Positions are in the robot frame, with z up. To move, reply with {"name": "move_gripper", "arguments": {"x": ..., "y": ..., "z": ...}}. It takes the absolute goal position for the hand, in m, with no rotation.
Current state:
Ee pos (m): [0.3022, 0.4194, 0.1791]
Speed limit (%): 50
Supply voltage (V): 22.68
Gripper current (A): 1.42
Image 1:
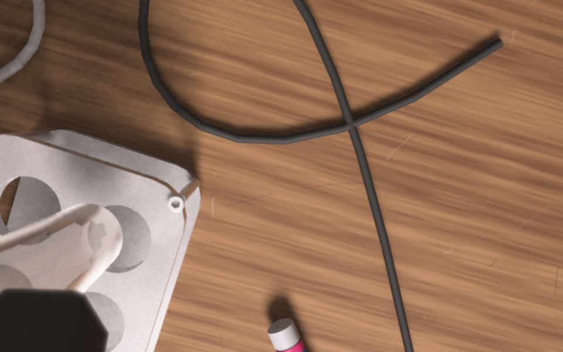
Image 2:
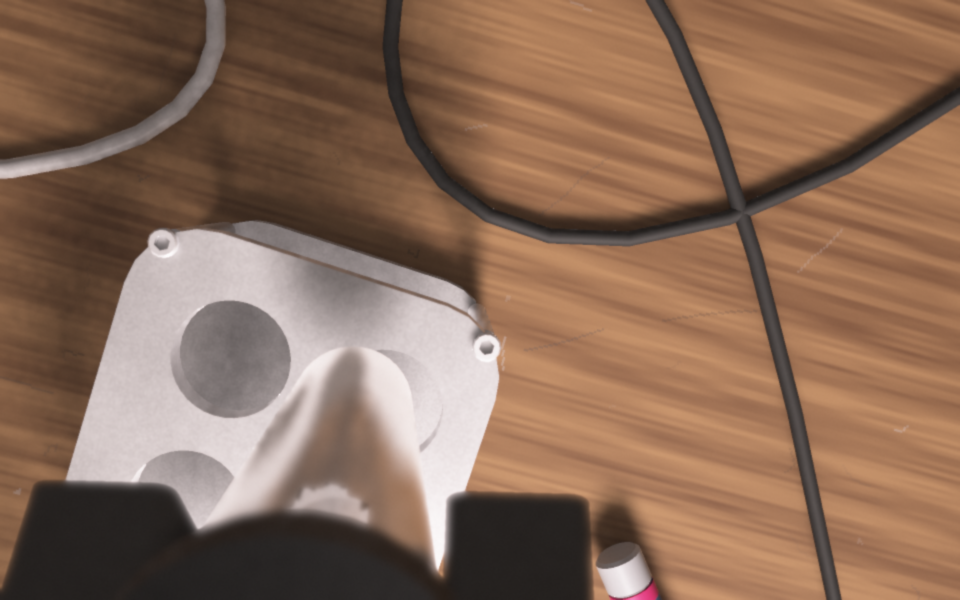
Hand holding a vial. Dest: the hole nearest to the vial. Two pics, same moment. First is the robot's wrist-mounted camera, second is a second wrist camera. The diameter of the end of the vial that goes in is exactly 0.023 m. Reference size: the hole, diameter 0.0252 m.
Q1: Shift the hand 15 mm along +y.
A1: {"name": "move_gripper", "arguments": {"x": 0.3022, "y": 0.4344, "z": 0.1791}}
